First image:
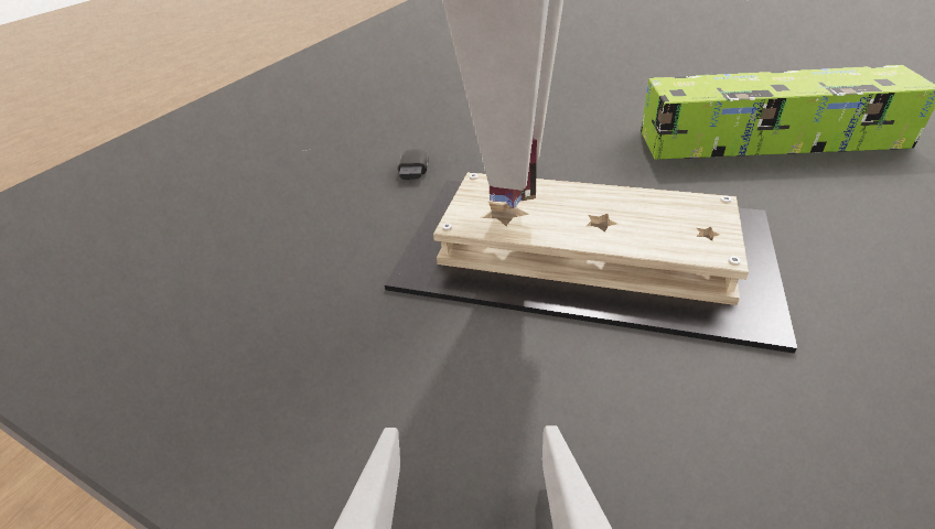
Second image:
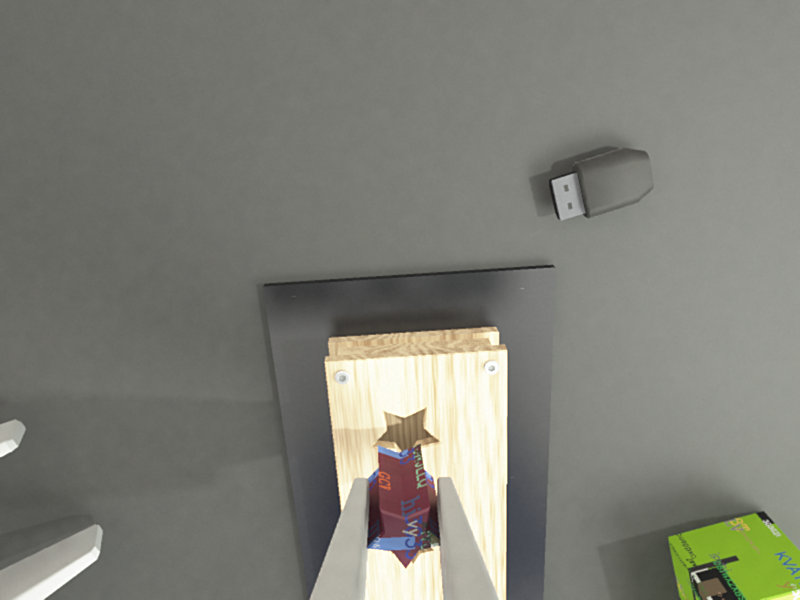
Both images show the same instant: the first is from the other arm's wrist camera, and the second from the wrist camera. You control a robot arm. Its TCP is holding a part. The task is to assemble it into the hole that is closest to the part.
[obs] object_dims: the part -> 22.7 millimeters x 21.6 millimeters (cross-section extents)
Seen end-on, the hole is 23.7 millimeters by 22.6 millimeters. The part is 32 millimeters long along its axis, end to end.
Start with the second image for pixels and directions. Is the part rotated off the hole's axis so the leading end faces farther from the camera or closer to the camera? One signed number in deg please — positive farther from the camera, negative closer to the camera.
1
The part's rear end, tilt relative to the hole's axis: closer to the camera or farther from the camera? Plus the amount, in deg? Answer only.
closer, 1°
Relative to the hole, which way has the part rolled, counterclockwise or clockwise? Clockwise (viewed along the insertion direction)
clockwise
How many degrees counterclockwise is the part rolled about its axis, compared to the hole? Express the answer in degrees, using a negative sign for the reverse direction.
-3
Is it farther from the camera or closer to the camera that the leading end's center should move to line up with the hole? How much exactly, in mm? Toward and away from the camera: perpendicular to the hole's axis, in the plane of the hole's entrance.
closer, 5.1 mm
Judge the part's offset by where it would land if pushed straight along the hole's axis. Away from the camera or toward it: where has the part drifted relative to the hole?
Away from it
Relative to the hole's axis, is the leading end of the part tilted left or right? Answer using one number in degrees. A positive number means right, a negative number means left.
-1
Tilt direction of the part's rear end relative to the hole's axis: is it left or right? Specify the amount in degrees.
right, 1°
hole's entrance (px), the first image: [504, 211]
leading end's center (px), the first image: [512, 196]
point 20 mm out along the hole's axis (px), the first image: [503, 177]
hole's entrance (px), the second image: [405, 435]
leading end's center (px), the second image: [399, 468]
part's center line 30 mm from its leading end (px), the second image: [405, 532]
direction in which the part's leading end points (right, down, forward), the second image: [-0.05, -0.33, 0.94]
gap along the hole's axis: 11.3 mm
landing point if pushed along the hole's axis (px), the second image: [398, 448]
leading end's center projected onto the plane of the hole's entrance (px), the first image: [512, 215]
